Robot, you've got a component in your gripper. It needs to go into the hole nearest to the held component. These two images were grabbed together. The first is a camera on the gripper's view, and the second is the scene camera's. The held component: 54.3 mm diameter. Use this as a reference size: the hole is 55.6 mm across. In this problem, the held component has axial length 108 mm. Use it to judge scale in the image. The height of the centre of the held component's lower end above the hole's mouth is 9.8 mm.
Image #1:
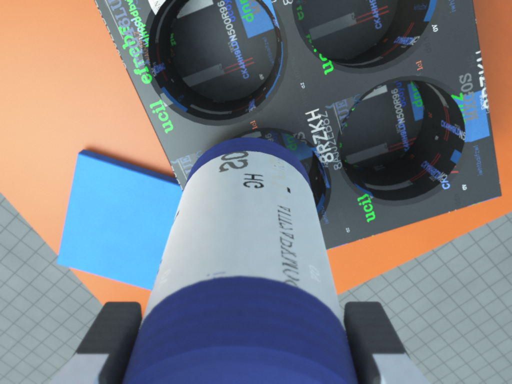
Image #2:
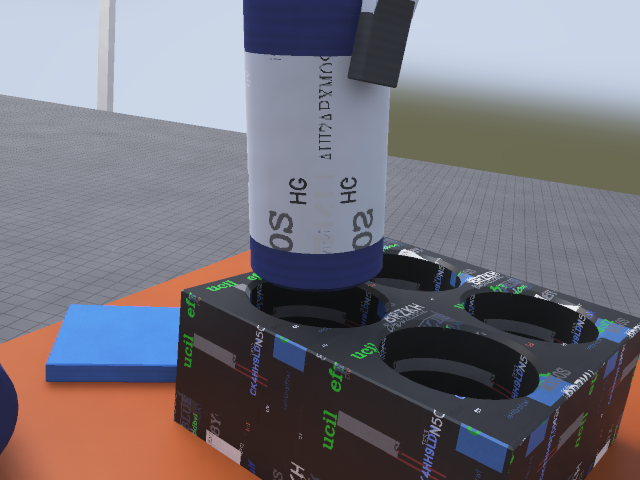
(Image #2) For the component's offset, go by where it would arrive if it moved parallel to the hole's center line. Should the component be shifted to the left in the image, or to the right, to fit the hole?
It should be shifted to the right.

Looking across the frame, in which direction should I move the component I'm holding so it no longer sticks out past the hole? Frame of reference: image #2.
To the right.

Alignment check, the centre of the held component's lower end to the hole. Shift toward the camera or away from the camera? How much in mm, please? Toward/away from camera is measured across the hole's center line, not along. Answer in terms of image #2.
8.6 mm toward

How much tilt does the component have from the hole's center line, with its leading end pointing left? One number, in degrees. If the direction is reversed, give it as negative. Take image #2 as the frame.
-6

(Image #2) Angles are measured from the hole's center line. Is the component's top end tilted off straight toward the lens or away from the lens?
Toward the lens, 3 degrees.

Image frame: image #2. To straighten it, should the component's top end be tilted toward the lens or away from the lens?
Away from the lens, 3 degrees.
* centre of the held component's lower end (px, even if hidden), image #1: (248, 193)
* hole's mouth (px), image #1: (266, 190)
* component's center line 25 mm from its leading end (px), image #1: (247, 225)
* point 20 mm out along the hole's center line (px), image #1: (268, 208)
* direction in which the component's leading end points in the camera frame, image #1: [0.01, -0.49, 0.87]
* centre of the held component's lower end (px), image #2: (316, 266)
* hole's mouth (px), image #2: (318, 297)
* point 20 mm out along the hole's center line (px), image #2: (324, 250)
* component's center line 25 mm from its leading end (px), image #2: (316, 209)
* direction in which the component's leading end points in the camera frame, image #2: [-0.01, 0.94, 0.34]
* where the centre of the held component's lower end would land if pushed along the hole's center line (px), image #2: (313, 288)
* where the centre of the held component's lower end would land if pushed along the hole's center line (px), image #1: (248, 185)
